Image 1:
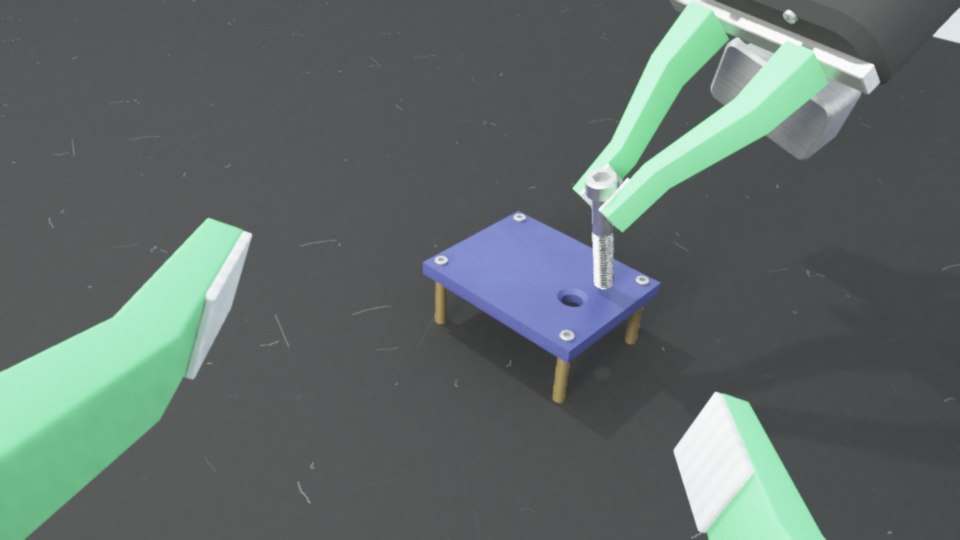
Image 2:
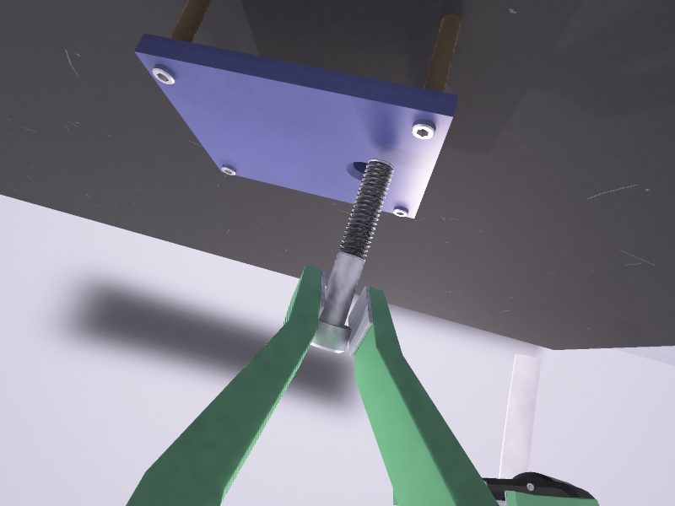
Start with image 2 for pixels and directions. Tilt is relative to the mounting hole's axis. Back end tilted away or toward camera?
away
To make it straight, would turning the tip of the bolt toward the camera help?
No
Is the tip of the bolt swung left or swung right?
It's swung right.
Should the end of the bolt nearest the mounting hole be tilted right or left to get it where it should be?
left
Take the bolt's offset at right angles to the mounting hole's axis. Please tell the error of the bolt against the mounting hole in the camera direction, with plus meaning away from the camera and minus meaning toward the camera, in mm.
-13.7 mm
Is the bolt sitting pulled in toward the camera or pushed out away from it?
Pulled in toward the camera, 13.7 mm.
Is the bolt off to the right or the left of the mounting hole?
It's off to the right.
